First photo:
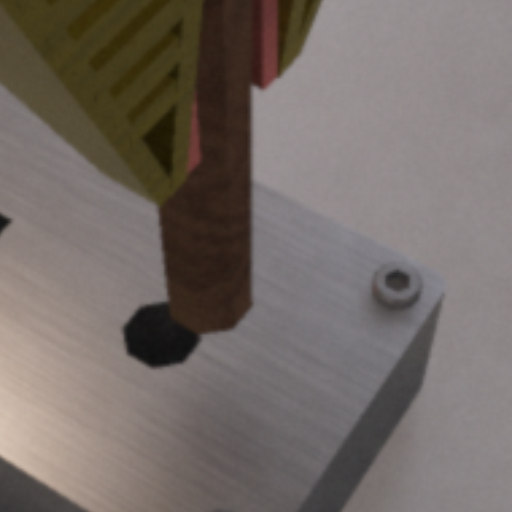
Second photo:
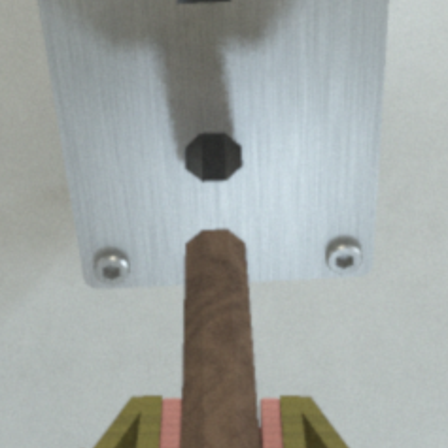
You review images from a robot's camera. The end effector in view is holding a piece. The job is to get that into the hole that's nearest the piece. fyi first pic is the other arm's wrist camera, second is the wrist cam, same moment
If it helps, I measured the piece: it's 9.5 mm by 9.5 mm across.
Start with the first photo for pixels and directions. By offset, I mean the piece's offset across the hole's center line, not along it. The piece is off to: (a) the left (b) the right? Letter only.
b
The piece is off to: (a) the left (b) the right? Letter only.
b
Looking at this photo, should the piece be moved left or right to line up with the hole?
It should be moved left.
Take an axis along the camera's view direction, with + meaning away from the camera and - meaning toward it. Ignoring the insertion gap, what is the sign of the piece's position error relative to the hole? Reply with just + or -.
-
